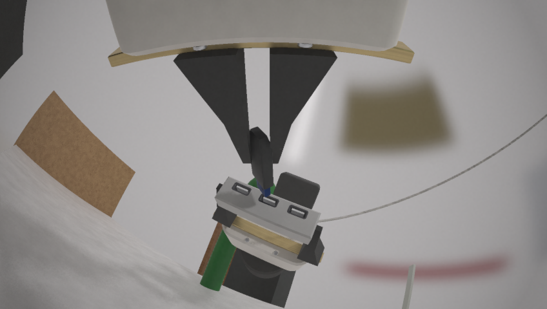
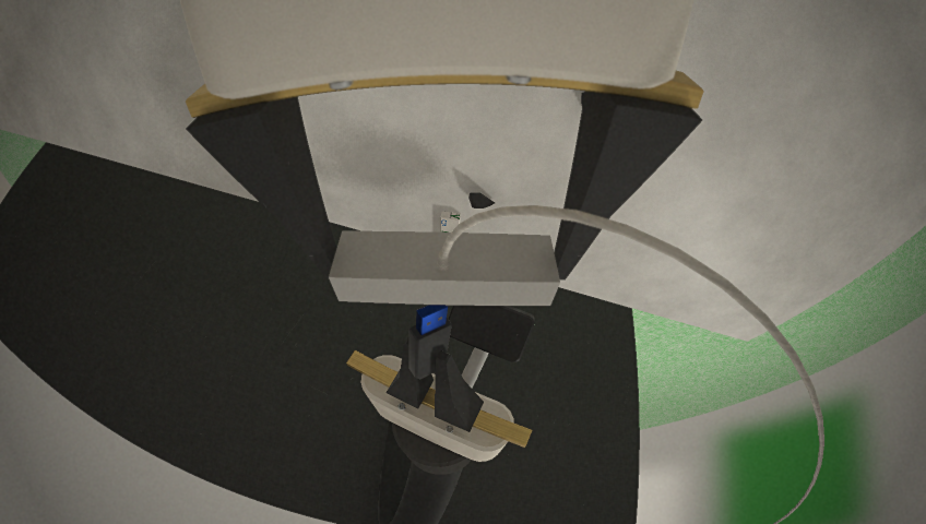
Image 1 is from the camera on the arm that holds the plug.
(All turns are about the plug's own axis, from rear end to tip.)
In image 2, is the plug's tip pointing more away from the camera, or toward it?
toward
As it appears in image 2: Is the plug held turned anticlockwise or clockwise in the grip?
clockwise
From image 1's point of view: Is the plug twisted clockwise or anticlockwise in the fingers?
anticlockwise
